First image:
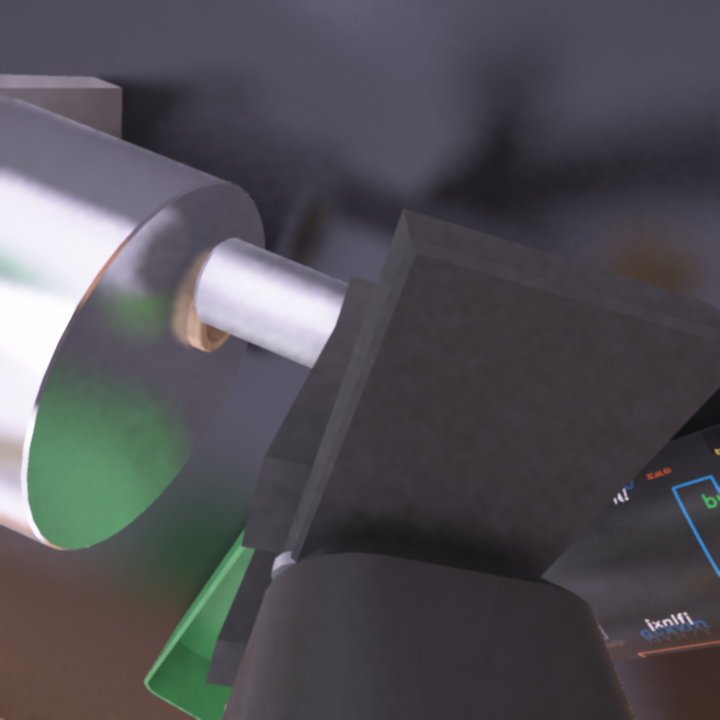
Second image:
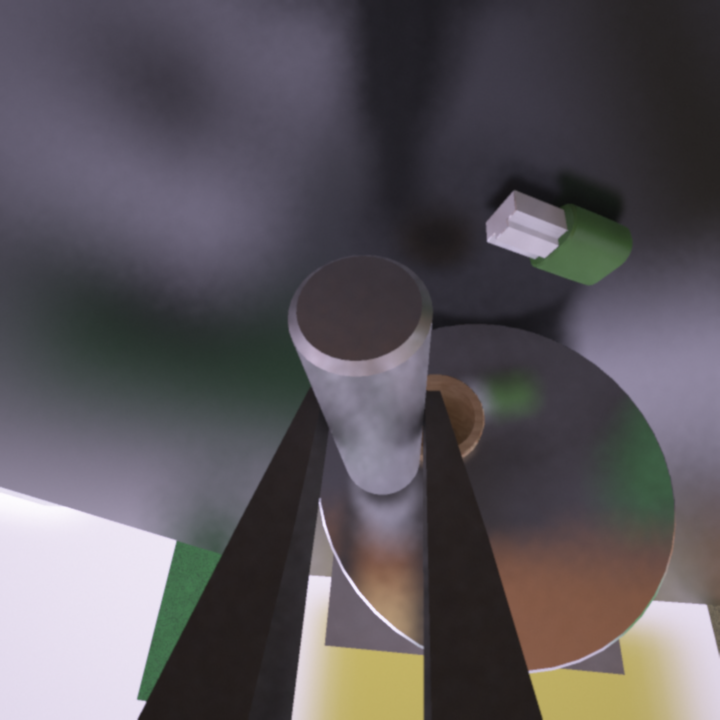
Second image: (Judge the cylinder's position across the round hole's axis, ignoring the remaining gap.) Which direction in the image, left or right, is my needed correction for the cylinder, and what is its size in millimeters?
Right, 16 mm
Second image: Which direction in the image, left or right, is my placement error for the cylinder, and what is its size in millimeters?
Left, 16 mm
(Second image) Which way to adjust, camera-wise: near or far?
Far.
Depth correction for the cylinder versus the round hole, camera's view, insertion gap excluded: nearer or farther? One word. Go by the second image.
farther
